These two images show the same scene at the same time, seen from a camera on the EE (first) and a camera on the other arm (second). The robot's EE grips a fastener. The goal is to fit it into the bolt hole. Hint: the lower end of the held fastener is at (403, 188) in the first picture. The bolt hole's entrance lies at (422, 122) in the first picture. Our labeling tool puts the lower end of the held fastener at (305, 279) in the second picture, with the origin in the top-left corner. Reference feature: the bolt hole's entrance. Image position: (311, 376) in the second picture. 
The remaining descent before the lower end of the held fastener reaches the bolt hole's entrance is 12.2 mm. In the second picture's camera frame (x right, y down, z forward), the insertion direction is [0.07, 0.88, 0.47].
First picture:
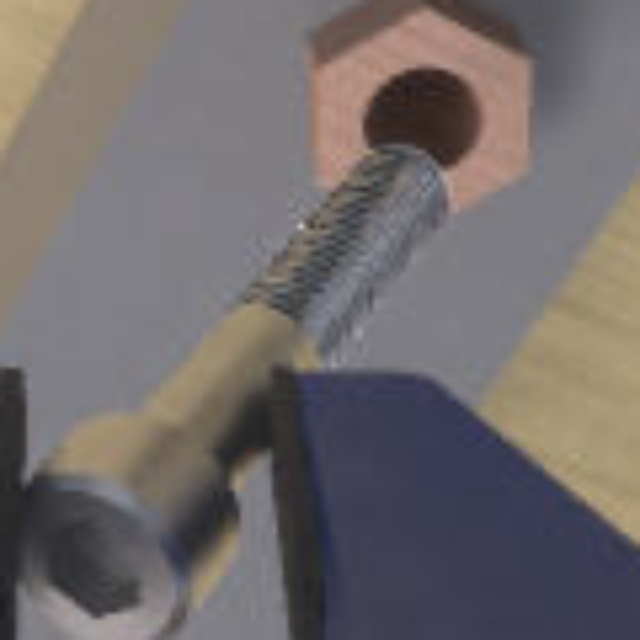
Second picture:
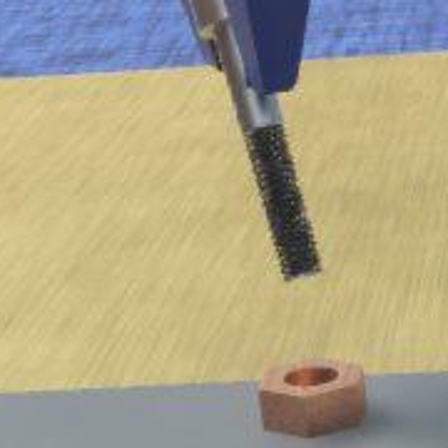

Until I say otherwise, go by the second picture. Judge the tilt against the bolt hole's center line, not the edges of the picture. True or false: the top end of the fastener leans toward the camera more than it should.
False
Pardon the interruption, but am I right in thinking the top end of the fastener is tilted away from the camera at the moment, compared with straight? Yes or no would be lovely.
Yes
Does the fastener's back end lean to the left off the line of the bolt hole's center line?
yes
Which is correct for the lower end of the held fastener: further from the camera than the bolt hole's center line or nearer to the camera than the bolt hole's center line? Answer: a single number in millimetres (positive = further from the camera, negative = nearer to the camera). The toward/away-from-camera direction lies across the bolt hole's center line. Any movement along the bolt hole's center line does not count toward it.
3
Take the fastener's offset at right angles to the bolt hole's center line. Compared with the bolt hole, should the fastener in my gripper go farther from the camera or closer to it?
It should go closer to the camera.
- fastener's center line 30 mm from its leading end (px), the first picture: (182, 458)
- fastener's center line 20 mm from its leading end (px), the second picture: (263, 130)
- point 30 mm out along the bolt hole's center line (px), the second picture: (284, 149)
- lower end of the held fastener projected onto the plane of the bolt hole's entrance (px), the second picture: (315, 368)
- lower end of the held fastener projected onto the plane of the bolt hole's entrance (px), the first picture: (381, 99)
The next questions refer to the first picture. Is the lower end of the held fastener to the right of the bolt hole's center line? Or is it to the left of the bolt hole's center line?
left
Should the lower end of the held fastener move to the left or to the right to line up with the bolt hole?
right
